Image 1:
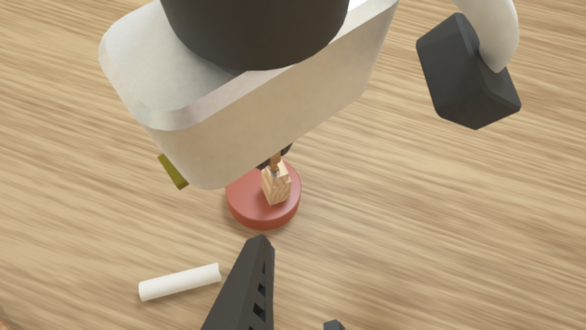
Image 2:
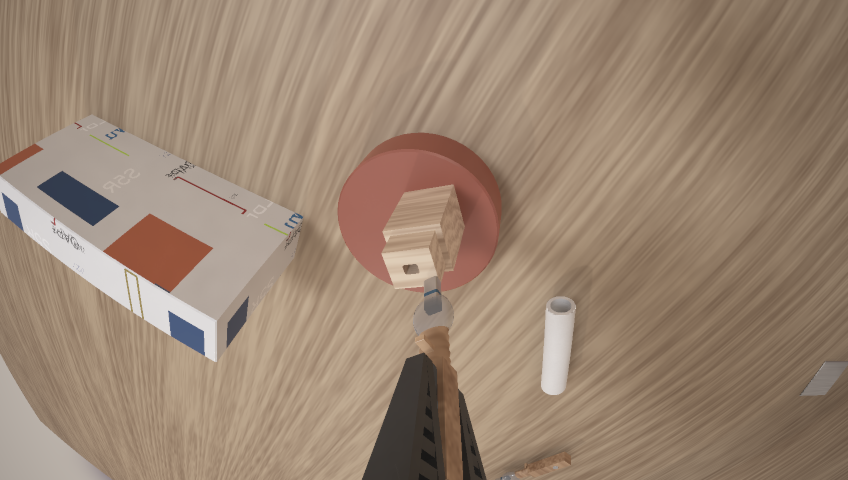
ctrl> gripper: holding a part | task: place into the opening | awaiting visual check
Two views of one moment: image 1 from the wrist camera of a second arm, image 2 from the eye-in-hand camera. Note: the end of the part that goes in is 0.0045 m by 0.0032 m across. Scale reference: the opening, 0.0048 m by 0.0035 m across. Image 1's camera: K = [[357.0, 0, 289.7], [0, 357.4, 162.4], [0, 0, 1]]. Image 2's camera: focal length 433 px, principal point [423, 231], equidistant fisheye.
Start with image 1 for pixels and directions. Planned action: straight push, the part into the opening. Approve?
Not yet. Swing the part's back end 2.3° to the right and 12.8° away from the viewer, pivoting on its leading end. Roll it 13.5° clockwise, as seen from its back end. Move the part 1.9 mm to the right and 6.9 mm away from the viewer. Then push it straight in.
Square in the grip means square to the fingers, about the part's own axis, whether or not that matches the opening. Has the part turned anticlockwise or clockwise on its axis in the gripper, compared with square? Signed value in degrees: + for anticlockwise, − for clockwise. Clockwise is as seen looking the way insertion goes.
0.4
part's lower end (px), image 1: [273, 175]
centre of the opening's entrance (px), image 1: [276, 168]
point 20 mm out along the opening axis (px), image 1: [277, 152]
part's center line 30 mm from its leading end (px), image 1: [272, 160]
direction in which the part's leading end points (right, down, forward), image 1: [-0.01, 0.36, 0.93]
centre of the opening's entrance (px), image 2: [411, 269]
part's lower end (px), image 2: [432, 281]
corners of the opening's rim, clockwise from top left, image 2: [401, 265], [416, 263], [420, 273], [405, 274]
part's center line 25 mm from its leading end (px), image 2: [434, 347]
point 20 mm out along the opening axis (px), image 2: [393, 314]
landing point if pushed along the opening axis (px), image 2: [432, 279]
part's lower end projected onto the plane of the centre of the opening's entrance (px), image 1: [273, 176]
